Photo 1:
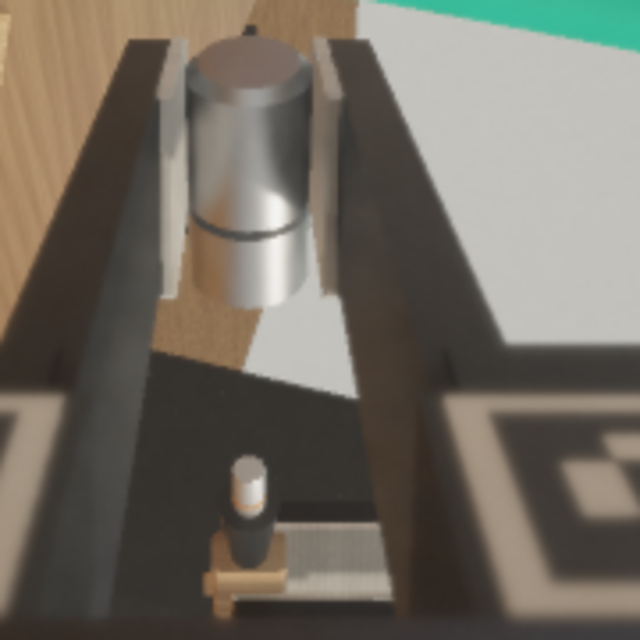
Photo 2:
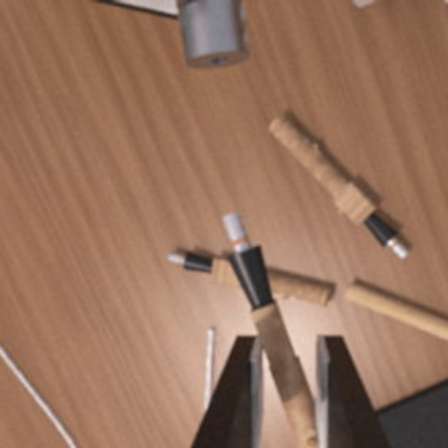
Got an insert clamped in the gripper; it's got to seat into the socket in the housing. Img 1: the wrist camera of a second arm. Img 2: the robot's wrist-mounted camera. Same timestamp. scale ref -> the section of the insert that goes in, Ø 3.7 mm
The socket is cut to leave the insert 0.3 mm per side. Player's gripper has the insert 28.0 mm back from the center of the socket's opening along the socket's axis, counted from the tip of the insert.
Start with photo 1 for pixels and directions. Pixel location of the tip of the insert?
(248,469)
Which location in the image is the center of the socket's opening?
(248,270)
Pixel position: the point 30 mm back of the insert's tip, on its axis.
(249,590)
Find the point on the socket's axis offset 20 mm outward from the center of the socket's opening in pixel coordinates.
(248,407)
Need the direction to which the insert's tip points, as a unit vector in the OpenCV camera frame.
[0.00, -0.69, -0.72]
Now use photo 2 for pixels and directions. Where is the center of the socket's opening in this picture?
(217,60)
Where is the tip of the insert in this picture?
(230,214)
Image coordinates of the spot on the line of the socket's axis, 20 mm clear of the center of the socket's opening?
(233,171)
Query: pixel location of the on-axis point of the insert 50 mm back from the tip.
(310,436)
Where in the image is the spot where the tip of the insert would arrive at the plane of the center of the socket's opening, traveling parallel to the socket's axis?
(207,62)
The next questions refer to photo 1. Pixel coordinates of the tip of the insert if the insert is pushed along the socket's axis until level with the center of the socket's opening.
(248,281)
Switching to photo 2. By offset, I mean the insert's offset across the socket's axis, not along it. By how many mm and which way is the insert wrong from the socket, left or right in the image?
2 mm left
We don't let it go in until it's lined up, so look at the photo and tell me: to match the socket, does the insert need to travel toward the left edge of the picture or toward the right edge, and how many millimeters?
Toward the right edge, 2 mm
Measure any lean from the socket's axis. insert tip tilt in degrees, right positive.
-12
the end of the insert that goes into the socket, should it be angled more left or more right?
right
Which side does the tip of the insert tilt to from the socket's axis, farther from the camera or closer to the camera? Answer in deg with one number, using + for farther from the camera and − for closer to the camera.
1
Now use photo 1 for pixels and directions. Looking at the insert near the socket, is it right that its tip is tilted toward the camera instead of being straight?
Yes
